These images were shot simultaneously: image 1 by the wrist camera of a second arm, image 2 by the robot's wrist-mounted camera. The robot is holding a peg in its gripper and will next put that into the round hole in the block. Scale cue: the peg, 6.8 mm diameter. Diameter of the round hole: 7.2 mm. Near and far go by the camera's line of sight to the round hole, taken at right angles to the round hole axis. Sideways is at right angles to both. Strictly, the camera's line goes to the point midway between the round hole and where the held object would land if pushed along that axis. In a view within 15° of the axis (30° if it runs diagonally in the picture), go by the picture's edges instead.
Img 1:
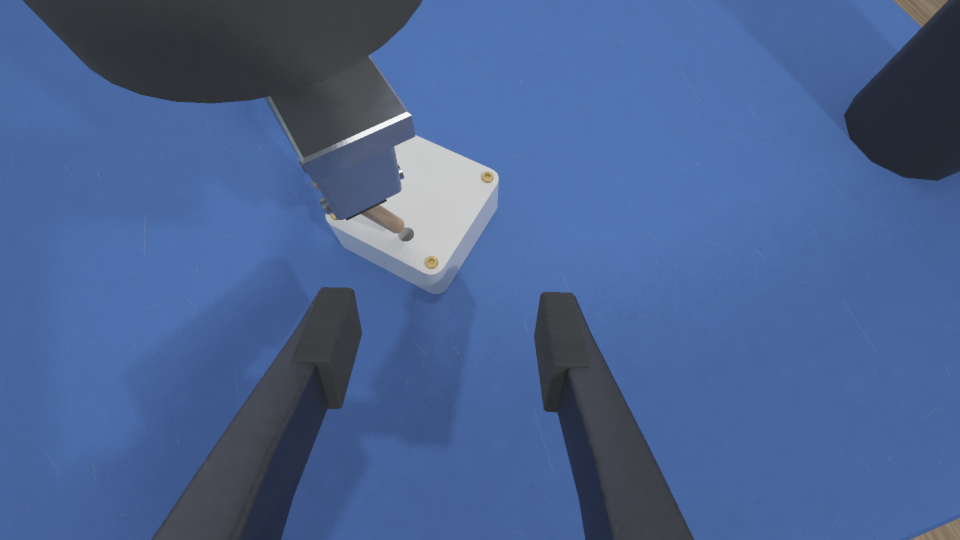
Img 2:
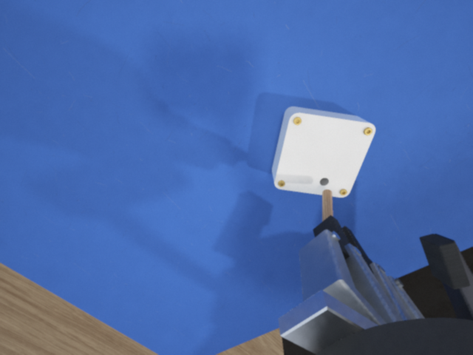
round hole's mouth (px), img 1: (406, 234)
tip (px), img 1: (397, 225)
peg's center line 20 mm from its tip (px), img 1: (371, 210)
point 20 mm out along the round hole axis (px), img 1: (398, 210)
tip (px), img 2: (327, 192)
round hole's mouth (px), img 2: (324, 181)
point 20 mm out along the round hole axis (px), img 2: (332, 195)
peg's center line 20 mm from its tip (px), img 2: (327, 213)
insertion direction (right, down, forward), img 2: [0.03, -0.46, 0.89]
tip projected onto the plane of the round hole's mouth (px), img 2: (322, 184)
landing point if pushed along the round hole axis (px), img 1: (401, 238)
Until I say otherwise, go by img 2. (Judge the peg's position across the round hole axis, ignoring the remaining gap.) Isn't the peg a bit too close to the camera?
No
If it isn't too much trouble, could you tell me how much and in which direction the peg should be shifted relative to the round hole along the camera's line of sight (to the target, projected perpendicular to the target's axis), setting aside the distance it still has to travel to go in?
1.7 mm toward the camera
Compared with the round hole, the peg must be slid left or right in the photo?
Right
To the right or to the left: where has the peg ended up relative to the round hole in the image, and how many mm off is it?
To the left, 2.1 mm
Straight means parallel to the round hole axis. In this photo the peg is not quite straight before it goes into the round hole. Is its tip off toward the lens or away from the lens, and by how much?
Toward the lens, 7°
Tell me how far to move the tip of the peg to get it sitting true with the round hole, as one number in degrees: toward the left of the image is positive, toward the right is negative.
20°
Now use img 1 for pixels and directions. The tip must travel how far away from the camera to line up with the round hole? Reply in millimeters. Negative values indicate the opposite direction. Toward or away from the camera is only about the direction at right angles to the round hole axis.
1.5
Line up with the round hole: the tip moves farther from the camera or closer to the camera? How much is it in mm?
farther, 1.5 mm
